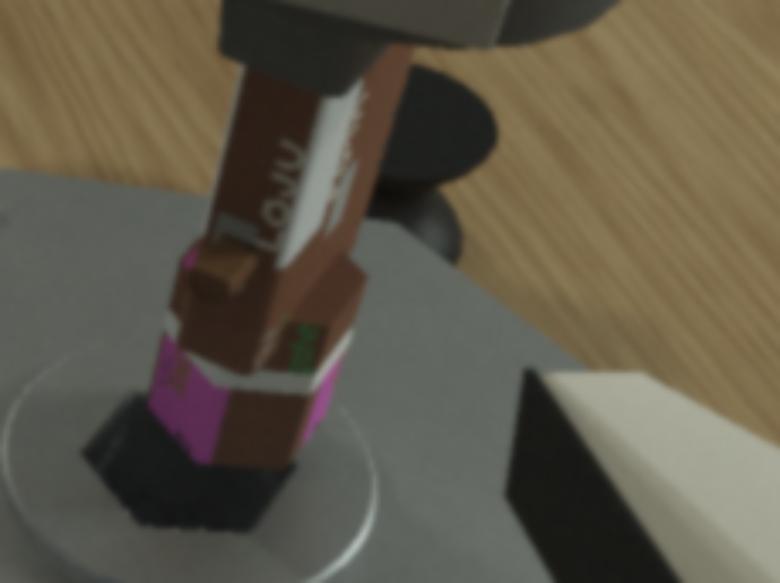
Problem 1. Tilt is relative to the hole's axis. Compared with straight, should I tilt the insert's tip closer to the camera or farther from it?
Farther from the camera.
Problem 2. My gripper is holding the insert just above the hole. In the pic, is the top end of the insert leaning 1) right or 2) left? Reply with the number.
1
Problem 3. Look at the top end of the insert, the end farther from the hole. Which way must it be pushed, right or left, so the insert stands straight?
Left
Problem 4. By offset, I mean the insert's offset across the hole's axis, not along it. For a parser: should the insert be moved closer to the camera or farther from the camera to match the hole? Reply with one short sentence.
It should be moved closer to the camera.
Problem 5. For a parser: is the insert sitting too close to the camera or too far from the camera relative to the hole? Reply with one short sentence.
It is too far from the camera.
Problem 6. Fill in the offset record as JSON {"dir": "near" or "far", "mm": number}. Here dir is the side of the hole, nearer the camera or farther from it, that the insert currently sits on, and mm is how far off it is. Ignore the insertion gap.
{"dir": "far", "mm": 4.5}
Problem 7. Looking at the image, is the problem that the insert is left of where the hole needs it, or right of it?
It's right of it.
